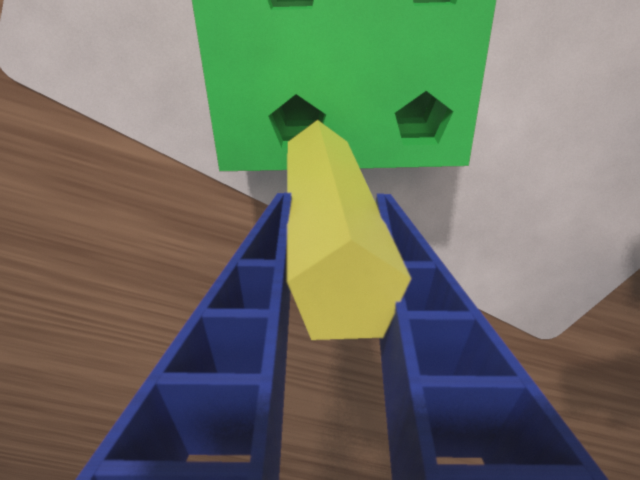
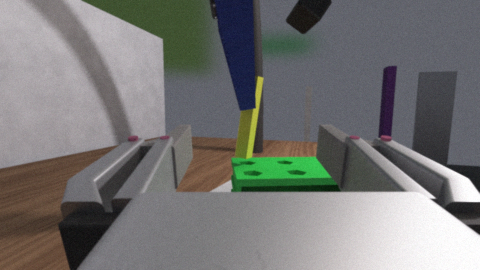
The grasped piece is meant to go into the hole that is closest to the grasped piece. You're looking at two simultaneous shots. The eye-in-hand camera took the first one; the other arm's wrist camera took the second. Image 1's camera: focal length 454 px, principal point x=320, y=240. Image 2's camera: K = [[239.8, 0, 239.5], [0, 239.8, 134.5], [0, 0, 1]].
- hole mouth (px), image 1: x=297, y=124
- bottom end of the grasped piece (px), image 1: x=317, y=151
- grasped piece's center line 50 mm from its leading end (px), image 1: x=328, y=203
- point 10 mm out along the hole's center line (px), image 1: x=296, y=134
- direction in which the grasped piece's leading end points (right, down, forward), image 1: [-0.06, -0.44, 0.89]
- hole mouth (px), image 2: x=247, y=162
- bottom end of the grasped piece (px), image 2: x=242, y=156
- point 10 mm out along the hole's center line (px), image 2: x=247, y=154
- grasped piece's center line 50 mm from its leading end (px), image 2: x=248, y=114
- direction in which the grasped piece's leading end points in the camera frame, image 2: [-0.13, 0.98, 0.18]
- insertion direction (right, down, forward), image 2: [-0.01, 0.99, 0.12]
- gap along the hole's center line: 9.9 mm
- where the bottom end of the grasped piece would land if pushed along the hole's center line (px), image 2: x=242, y=164
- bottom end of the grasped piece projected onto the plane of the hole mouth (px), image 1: x=317, y=141
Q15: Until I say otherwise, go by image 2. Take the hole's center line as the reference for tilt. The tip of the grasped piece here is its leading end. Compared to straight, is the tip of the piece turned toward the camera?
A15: No
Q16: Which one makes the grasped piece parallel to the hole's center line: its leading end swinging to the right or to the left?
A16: right
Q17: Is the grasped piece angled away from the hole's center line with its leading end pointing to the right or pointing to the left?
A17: left
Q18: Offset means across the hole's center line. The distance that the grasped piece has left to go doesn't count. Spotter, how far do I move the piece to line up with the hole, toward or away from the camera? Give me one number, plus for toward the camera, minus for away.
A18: -7.9 mm
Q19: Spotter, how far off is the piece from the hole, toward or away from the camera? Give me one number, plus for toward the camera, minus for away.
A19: +7.9 mm
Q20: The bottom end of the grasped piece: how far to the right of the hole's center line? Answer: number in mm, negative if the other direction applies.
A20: -5.9
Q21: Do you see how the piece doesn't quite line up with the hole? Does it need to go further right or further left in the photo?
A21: It needs to go further right.
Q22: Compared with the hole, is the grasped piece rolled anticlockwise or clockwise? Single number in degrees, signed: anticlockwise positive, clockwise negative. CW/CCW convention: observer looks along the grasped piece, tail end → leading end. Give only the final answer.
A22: -2.0
